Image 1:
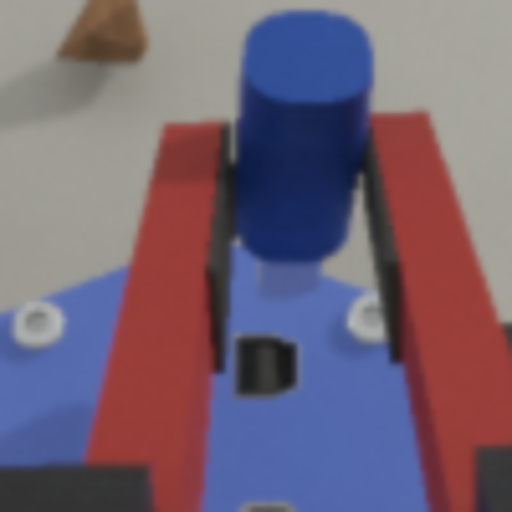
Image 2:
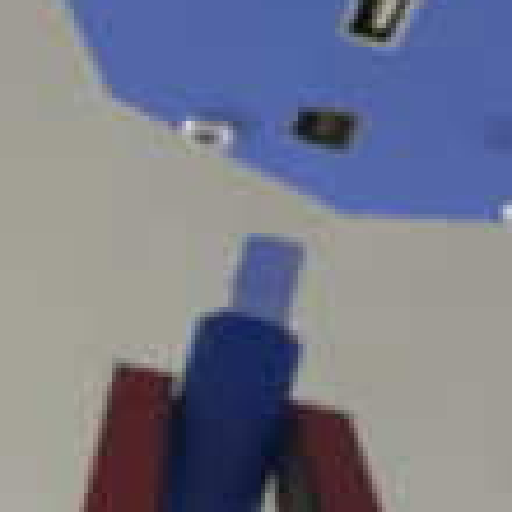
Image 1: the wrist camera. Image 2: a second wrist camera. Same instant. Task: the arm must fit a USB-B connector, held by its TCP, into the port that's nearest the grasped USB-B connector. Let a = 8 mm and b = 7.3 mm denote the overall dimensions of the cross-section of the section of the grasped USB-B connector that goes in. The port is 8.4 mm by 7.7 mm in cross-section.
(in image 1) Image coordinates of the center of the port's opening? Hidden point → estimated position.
(266, 365)

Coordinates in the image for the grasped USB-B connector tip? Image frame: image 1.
(287, 269)

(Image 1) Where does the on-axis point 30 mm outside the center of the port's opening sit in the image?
(254, 260)

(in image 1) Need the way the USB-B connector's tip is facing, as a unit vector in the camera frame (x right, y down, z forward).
[-0.04, 0.54, 0.84]

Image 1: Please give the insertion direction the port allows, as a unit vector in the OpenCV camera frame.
[0.04, 0.54, 0.84]

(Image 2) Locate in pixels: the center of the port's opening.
(325, 127)

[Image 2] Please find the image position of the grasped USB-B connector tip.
(271, 251)

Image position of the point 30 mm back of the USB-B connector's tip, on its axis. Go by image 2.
(213, 472)

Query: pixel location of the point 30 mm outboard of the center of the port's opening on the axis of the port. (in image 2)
(291, 338)

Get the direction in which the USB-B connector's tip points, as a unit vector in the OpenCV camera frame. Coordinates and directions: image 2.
[0.25, -0.89, 0.39]

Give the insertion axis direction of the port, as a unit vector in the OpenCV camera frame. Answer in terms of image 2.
[0.17, -0.91, 0.39]

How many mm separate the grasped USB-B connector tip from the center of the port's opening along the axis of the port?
16.3 mm

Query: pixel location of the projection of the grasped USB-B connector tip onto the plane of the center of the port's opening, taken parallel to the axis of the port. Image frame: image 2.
(290, 144)

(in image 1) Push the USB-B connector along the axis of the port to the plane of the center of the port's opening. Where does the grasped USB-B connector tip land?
(290, 325)

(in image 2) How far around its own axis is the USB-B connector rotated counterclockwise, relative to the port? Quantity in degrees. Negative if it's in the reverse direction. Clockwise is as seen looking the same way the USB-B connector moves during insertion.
1

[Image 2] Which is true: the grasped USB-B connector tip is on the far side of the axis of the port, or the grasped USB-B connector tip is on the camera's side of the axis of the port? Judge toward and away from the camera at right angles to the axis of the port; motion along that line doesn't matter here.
far side

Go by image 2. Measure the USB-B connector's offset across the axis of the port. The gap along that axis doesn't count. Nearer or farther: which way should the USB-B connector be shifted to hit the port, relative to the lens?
Nearer

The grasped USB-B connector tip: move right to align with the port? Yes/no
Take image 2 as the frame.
yes

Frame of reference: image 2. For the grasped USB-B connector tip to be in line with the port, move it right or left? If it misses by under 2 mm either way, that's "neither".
right

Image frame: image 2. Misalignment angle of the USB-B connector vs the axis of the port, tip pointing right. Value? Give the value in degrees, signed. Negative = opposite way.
4

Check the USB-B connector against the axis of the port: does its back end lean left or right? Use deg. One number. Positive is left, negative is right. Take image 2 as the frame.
4

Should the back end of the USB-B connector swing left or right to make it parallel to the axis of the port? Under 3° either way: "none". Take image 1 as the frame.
left

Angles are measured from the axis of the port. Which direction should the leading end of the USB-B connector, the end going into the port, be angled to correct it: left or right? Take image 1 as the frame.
right
